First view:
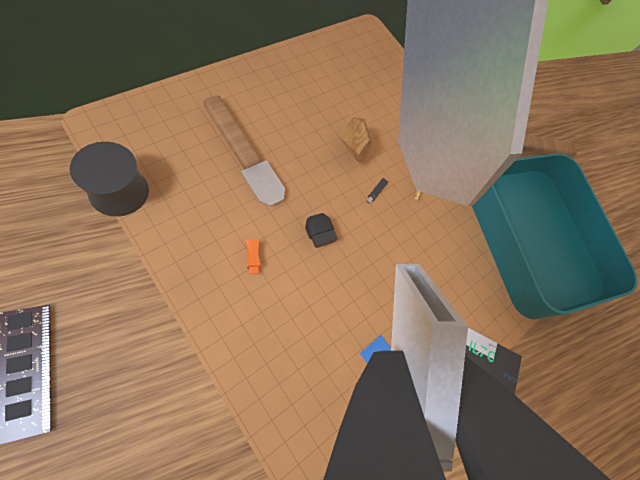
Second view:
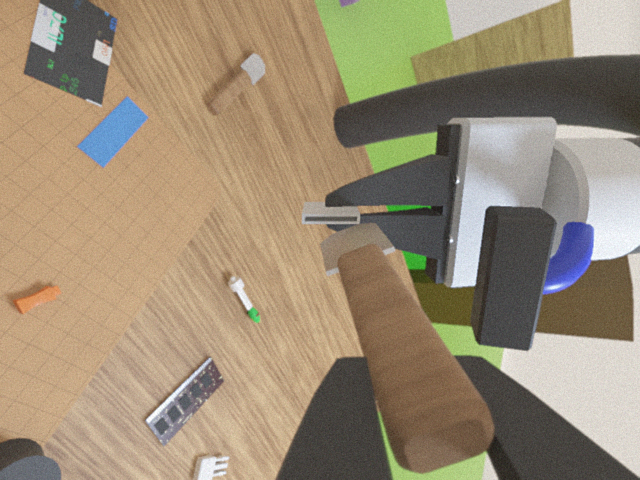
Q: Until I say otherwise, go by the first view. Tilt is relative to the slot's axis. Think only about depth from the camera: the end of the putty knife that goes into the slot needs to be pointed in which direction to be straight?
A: Toward the camera
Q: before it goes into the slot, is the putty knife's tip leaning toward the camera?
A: no
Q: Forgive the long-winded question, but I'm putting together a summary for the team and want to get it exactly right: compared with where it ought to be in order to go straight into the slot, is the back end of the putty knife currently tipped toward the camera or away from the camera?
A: Toward
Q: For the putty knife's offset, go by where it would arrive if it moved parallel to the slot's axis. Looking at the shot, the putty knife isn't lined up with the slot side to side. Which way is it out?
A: Right
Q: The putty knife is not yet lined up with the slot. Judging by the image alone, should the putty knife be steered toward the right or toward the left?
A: Toward the left
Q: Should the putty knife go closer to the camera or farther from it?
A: Farther
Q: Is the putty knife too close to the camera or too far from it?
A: Too close
